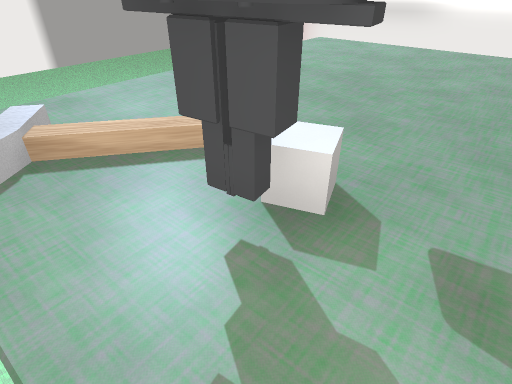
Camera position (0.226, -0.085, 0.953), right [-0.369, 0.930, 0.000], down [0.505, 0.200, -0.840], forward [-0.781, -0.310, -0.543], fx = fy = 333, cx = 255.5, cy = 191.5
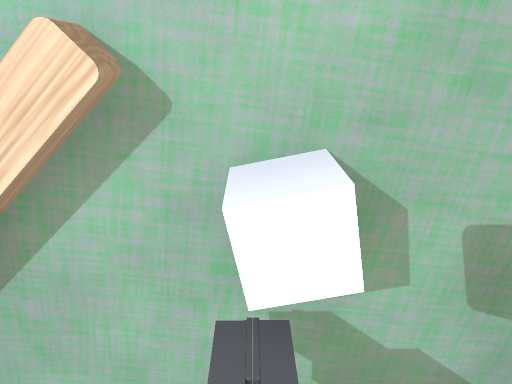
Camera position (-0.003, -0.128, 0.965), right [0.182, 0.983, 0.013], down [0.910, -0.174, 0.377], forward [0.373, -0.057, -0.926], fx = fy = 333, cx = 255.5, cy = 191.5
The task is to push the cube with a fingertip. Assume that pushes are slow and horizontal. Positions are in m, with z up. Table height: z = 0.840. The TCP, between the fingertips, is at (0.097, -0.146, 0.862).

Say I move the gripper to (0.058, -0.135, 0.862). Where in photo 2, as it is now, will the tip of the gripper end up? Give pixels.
(263, 242)

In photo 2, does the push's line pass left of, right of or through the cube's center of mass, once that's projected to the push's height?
Left of it

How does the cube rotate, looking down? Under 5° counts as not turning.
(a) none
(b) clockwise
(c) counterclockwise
b
